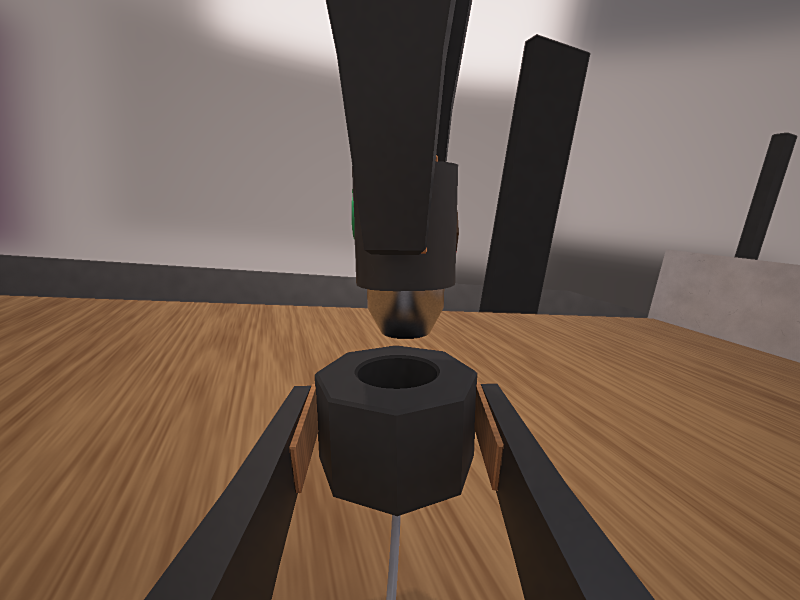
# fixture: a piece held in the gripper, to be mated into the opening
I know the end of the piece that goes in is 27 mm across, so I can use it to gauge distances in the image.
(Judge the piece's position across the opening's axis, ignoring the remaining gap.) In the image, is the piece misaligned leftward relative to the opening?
No

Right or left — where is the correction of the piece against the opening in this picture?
Left

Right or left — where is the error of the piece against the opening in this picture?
Right

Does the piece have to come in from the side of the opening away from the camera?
Yes

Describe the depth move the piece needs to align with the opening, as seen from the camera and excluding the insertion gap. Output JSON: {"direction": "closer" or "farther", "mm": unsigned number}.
{"direction": "closer", "mm": 7}
